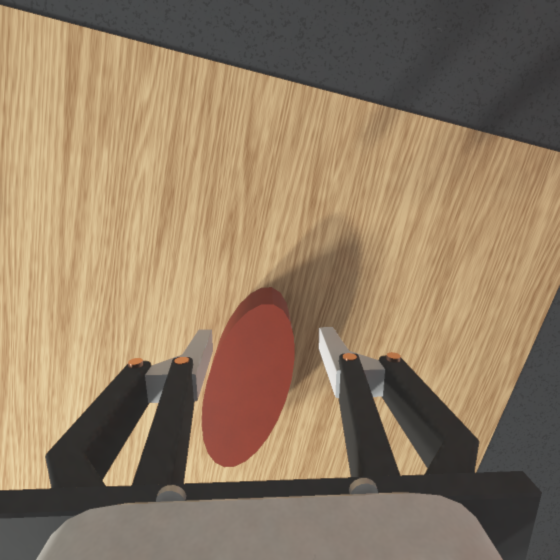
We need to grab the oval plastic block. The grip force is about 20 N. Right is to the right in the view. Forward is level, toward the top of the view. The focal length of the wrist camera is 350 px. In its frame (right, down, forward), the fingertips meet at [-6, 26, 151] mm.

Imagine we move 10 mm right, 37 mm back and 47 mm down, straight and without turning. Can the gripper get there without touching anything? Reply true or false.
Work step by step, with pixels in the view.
Path of the gripper's tip: [266, 339] to [283, 361]
Height above the table: 61 mm to 14 mm
After 40 mm, a finger hits the oval plastic block at [224, 348].
Answer: false

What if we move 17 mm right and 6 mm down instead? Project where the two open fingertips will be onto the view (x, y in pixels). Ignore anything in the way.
[252, 334] and [354, 332]

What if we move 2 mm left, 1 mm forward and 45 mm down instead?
[219, 303] and [303, 302]
